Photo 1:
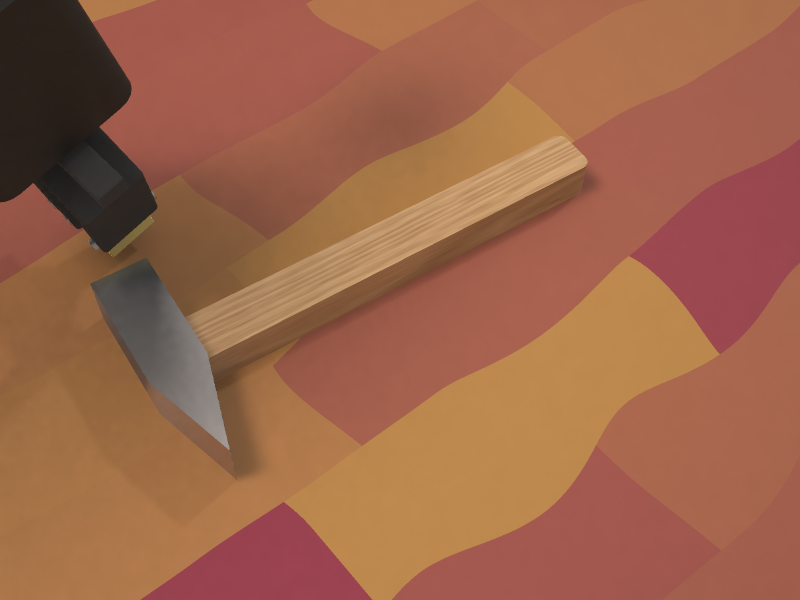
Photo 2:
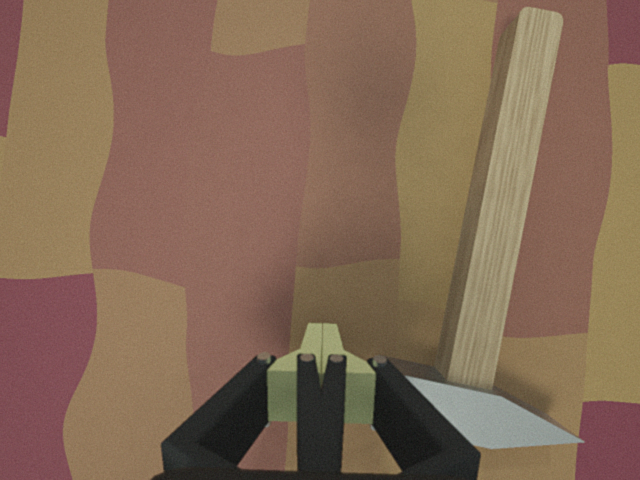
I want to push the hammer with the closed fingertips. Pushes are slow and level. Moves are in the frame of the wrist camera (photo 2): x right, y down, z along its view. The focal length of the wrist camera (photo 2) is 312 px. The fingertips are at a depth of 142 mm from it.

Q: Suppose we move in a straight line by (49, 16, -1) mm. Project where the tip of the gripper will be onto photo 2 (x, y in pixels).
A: (431, 380)

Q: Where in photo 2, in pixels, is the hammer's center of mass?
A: (457, 377)

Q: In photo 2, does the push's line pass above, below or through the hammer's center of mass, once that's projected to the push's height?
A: Below it

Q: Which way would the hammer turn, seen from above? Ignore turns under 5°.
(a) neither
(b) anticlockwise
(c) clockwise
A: b
